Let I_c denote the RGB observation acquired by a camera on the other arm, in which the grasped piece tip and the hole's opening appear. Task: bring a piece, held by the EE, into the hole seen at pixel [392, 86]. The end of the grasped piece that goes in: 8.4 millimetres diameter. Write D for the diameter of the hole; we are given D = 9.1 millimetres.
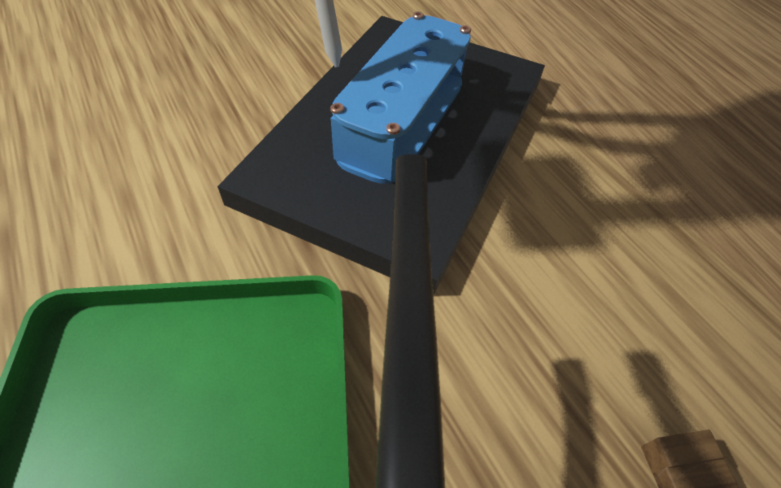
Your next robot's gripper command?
Swing the piece's back end 10° right and 20° towards the camera, pivoting on its leading end. Shift the piece 28.0 mm right and 2.8 mm towards the camera. Then guide it straight in.
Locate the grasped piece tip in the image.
(336, 66)
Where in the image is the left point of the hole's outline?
(383, 86)
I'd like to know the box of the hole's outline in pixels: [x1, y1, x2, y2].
[383, 80, 401, 91]
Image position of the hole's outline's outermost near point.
(393, 92)
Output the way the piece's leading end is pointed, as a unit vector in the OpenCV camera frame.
[0.14, 0.81, 0.57]
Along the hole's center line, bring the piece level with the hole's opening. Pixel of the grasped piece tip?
(337, 81)
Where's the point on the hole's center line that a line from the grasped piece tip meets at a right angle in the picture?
(393, 71)
